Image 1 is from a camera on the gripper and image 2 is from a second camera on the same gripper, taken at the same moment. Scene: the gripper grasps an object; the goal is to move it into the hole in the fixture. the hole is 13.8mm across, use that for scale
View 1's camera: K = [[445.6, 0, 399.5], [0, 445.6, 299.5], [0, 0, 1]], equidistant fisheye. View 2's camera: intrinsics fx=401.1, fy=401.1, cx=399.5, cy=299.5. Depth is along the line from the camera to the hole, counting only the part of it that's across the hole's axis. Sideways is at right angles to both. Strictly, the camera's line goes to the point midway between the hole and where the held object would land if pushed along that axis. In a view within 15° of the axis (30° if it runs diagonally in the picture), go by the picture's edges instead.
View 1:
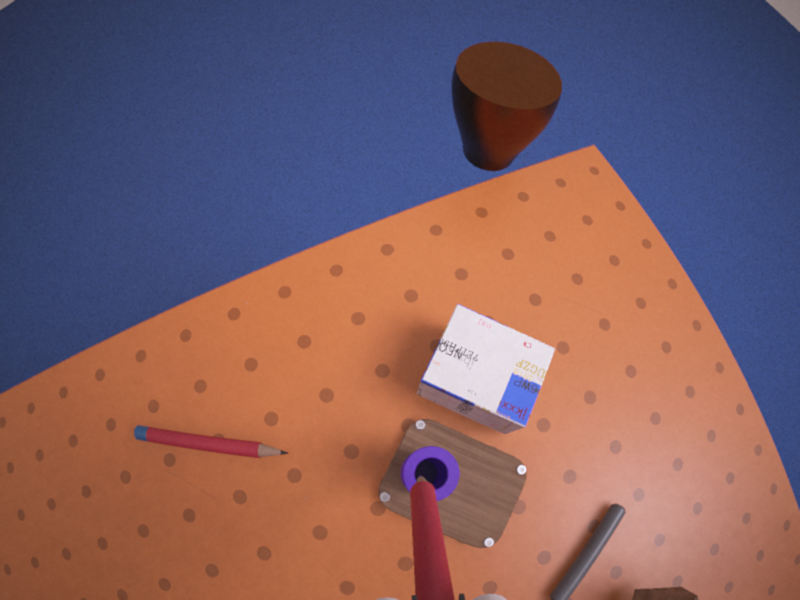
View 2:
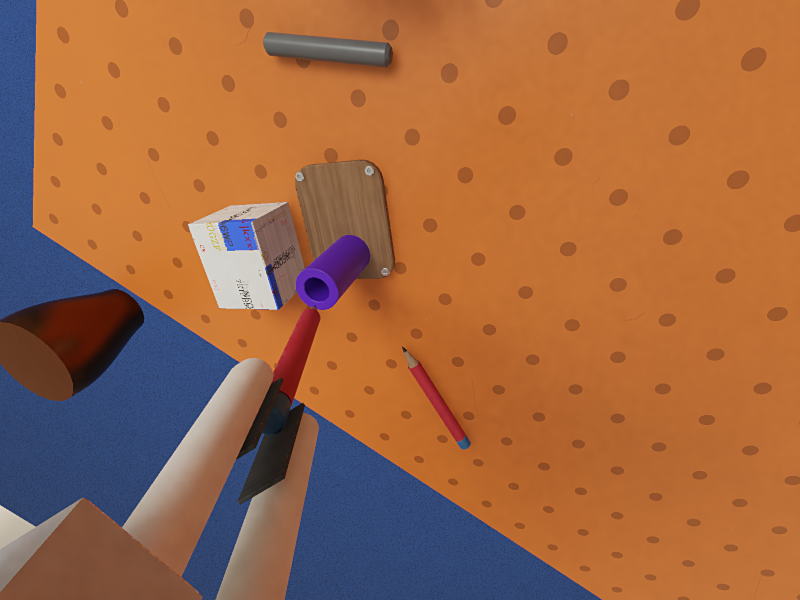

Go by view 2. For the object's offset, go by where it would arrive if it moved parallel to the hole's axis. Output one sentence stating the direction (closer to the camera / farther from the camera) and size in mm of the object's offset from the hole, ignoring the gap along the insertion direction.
The object is 0.7 mm farther from the camera.
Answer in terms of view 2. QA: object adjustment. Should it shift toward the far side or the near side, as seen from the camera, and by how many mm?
Near side, 0.7 mm
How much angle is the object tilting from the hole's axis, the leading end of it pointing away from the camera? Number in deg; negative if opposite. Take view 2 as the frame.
+21
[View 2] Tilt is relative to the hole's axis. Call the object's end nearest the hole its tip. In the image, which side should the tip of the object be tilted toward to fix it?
Right
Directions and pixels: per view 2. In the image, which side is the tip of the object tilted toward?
Left
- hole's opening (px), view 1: (431, 473)
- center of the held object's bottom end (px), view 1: (420, 475)
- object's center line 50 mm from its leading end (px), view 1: (428, 539)
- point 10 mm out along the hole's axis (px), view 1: (433, 474)
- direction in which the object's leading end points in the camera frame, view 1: [0.00, 0.00, 1.00]
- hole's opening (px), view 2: (316, 290)
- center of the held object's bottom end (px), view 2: (315, 306)
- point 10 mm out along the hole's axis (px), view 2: (307, 299)
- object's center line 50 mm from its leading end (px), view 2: (297, 350)
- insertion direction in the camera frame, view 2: [0.26, -0.47, 0.84]
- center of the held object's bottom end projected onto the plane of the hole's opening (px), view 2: (323, 297)
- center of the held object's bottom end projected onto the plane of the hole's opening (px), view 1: (419, 475)
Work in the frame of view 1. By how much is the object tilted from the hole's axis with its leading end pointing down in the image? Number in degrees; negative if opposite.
-22
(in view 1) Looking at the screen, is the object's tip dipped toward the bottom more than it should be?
No
